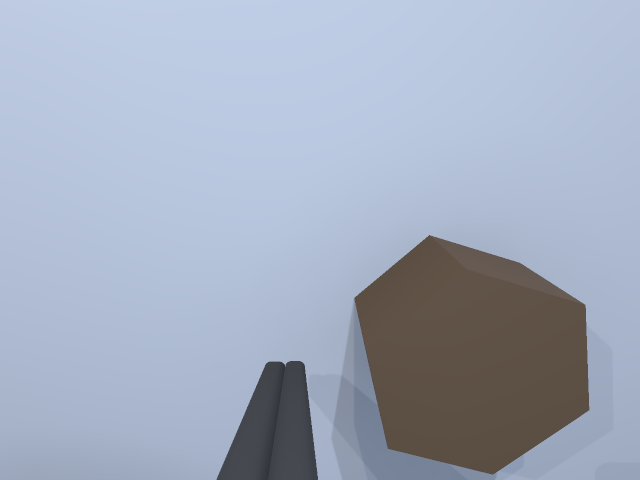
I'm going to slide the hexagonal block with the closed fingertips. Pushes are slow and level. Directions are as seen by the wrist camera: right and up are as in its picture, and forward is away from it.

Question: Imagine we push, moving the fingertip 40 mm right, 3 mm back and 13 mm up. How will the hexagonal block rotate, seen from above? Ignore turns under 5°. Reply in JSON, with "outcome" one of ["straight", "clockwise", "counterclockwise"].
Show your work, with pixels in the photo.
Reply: The push goes from [285, 371] to [417, 331].
In the photo, it goes mostly right.
The center of mass is at [459, 348]. Projected to the push's height, it's at [456, 343].
The push's line passes above the center of mass.
Pushing right, above the center of mass, turns it clockwise.
Answer: {"outcome": "clockwise"}

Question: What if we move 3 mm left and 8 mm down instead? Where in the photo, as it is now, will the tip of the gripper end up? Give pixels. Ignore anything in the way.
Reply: [274, 398]

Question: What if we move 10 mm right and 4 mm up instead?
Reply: [318, 357]

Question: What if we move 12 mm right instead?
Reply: [325, 371]
